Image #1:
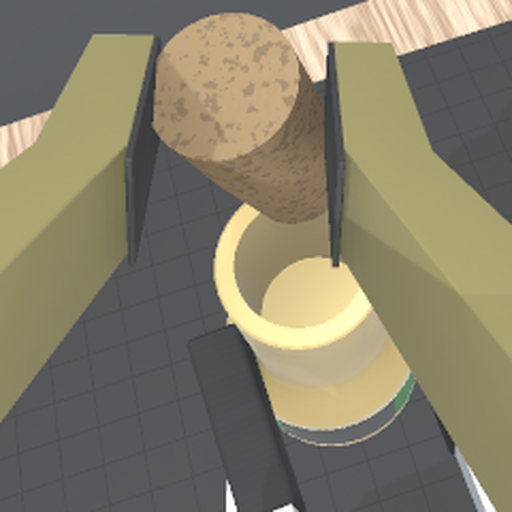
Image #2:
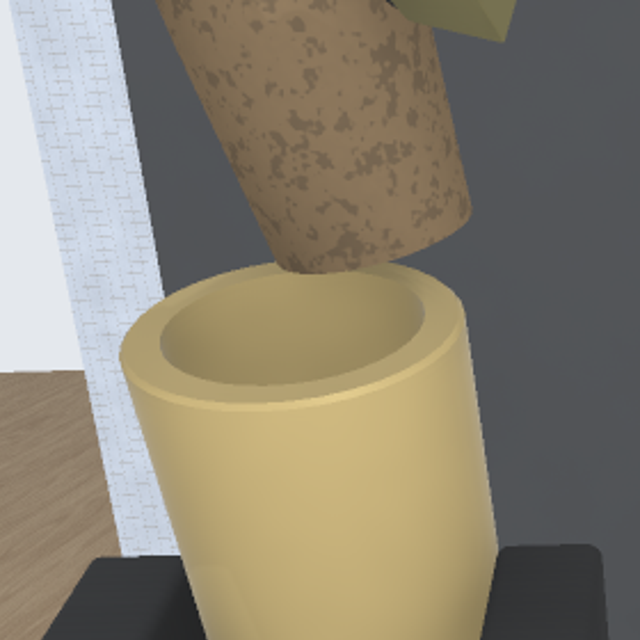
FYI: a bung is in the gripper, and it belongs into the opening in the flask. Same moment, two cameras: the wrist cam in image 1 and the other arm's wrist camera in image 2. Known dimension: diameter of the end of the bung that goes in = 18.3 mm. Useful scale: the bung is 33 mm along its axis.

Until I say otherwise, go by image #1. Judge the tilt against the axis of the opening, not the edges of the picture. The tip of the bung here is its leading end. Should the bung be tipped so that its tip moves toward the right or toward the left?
Its tip should move toward the left.
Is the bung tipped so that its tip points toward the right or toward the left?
Its tip points toward the right.
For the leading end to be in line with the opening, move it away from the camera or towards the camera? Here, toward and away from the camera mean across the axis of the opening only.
Towards
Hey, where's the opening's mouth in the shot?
[299, 262]
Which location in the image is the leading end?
[296, 171]
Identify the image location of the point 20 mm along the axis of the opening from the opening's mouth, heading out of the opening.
[285, 222]
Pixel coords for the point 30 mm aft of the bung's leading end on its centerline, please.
[230, 95]
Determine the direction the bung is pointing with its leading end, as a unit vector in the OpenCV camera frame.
[0.21, 0.38, 0.90]
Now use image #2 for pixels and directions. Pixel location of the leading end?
[374, 233]
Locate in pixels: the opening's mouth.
[294, 324]
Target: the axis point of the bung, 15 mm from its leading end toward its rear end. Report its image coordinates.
[306, 34]
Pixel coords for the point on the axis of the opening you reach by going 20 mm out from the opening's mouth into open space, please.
[229, 35]
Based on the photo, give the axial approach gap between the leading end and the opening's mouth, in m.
0.0016 m
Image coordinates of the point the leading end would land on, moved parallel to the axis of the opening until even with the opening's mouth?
[378, 252]
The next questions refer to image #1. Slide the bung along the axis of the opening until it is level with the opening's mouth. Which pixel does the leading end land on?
[297, 174]
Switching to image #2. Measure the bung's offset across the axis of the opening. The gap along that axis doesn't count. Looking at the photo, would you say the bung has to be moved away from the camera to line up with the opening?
No
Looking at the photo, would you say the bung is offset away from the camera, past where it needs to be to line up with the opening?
Yes
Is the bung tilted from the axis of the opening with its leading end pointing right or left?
Right
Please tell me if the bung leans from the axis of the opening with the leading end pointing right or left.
Right
